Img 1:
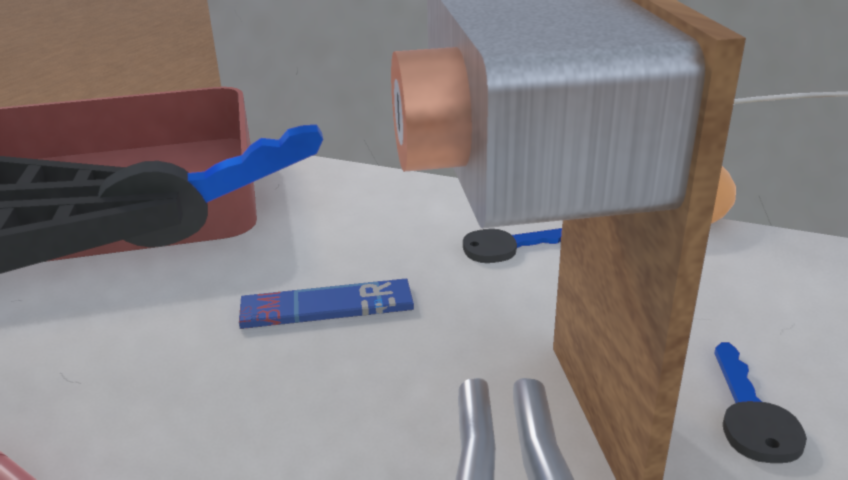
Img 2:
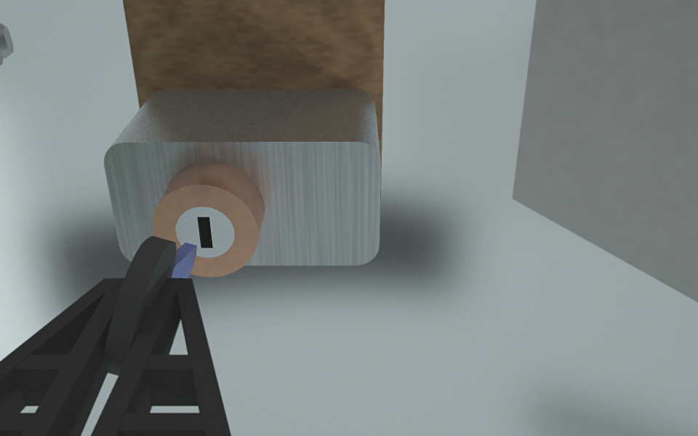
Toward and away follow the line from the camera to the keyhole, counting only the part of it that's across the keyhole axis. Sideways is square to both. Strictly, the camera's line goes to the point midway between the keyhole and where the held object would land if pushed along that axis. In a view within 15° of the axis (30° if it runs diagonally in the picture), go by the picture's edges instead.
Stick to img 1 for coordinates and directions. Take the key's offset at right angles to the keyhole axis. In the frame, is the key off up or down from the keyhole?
down
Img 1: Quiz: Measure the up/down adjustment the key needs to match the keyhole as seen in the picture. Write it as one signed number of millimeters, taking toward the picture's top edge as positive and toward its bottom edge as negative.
+2.8 mm
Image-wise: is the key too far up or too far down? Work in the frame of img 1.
Too far down
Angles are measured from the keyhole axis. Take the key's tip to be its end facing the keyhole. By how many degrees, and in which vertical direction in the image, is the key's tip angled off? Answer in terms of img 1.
19° up
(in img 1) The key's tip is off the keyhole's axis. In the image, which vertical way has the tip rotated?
Up
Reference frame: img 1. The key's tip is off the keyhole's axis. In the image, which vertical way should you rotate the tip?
Down
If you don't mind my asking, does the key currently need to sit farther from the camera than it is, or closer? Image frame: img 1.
closer
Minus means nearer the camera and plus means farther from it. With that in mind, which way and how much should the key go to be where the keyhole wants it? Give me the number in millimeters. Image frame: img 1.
-1.0 mm
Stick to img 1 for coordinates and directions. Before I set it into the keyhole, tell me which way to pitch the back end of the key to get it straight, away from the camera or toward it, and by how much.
Toward the camera by 11°
